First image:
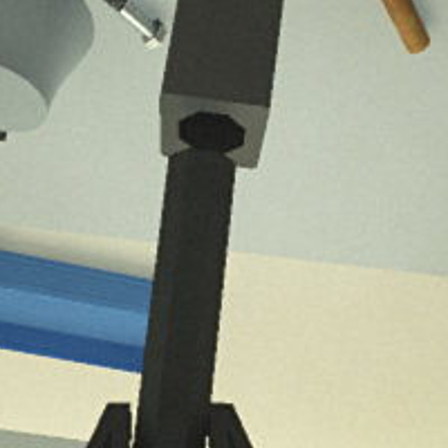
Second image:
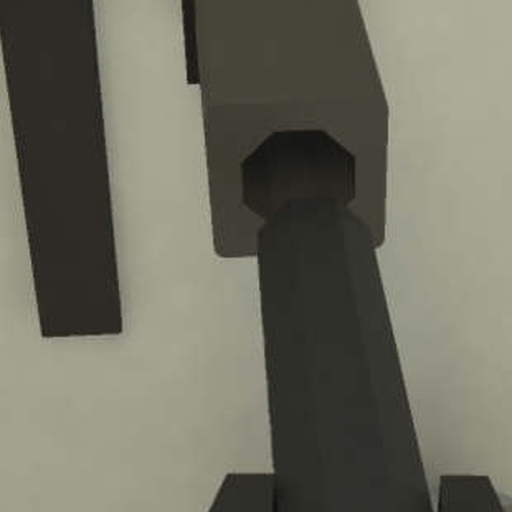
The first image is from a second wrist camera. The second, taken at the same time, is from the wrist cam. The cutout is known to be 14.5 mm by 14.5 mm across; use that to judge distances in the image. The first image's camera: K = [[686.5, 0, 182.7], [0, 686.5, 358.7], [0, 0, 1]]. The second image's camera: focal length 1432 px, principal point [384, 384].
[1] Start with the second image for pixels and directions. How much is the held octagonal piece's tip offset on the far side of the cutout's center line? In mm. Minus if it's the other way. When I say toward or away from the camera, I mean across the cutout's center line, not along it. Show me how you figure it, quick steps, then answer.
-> The second image: leading end at [313, 247], cutout at [299, 180]
The first image: leading end at [202, 163], cutout at [211, 133]
Let g be the gap along the axis, d the offset away from the second image's camera, and s the offset to the right in the second image
s ≈ 0.3 mm
In the second image it looks 8.5 mm out along the axis: 0.53 g + 0.85 d = 8.5
In the first image it looks 6.0 mm out along the axis: 0.82 g - 0.56 d + 0.1 s = 6.0
Solving: g = 9.9 mm, d = 3.8 mm
Answer: 3.8
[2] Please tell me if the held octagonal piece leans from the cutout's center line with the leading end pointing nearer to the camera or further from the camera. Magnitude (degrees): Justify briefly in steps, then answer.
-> If it were straight, the held octagonal piece would be seen about 34° from end-on
It's seen about 28° from end-on
Its back end leans 34 - 28 = 6° nearer to the camera, so its leading end points further from the camera
Answer: Further, 6°
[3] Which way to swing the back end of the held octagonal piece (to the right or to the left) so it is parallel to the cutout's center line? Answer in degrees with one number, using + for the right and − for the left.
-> 1
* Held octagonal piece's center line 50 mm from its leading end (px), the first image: [174, 401]
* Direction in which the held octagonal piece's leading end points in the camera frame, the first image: [0.11, -0.98, 0.17]
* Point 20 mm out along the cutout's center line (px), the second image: [314, 269]
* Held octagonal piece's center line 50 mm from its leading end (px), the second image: [348, 489]
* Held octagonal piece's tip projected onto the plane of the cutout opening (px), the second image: [305, 205]
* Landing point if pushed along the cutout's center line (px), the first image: [208, 122]
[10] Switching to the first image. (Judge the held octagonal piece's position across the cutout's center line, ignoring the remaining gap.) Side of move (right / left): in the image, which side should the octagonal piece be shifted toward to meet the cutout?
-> Right
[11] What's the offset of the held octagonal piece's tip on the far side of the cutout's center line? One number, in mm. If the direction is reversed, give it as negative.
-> -3.7
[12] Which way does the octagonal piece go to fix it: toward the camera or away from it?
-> Away from the camera, 3.7 mm.
